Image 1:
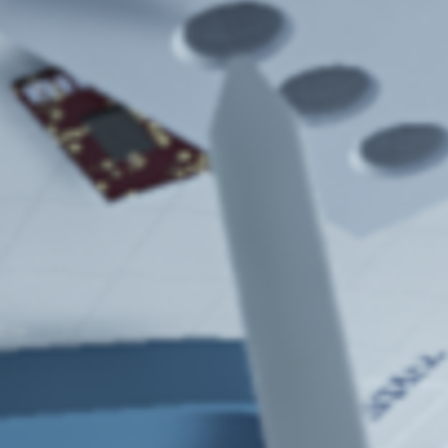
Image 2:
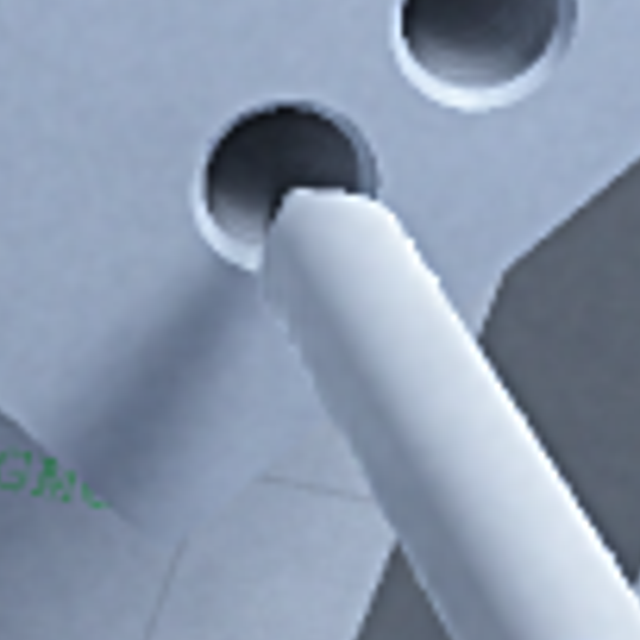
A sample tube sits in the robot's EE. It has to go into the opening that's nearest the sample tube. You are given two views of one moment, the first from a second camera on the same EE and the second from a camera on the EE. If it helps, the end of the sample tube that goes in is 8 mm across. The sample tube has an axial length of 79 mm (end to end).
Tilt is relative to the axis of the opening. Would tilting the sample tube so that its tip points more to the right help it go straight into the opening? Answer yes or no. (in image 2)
yes

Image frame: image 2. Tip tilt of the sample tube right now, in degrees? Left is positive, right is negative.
+2°

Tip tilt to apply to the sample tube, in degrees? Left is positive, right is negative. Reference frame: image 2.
-2°
